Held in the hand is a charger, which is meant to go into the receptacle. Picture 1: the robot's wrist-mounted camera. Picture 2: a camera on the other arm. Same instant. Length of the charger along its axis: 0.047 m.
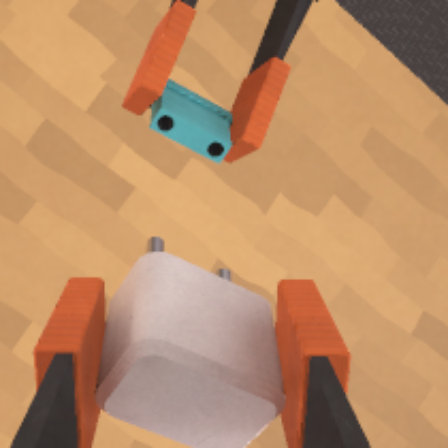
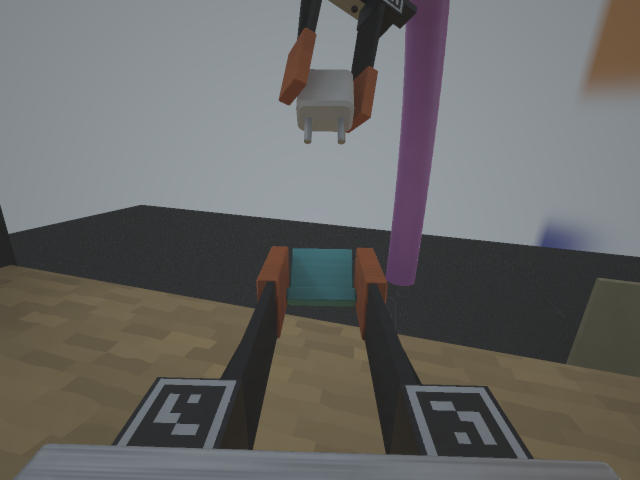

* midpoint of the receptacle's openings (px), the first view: (190, 136)
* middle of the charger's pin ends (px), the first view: (189, 258)
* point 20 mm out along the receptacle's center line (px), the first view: (191, 166)
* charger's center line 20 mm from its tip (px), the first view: (189, 312)
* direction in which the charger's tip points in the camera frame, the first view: [0.03, -0.60, 0.80]
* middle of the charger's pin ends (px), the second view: (324, 142)
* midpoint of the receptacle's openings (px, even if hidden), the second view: (322, 252)
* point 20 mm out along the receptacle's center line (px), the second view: (322, 214)
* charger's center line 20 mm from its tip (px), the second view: (324, 116)
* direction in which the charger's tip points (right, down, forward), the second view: [-0.03, 0.91, -0.42]
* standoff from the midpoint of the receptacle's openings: 6.69 cm
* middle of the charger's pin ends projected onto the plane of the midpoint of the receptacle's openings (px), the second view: (322, 252)
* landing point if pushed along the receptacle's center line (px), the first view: (189, 137)

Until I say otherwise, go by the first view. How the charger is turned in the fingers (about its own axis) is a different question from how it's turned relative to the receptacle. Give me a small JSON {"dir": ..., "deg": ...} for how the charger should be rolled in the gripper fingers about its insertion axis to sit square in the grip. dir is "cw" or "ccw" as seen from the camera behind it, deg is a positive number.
{"dir": "ccw", "deg": 29.9}

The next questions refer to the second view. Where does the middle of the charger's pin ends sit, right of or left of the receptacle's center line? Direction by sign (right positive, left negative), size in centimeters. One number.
0.03
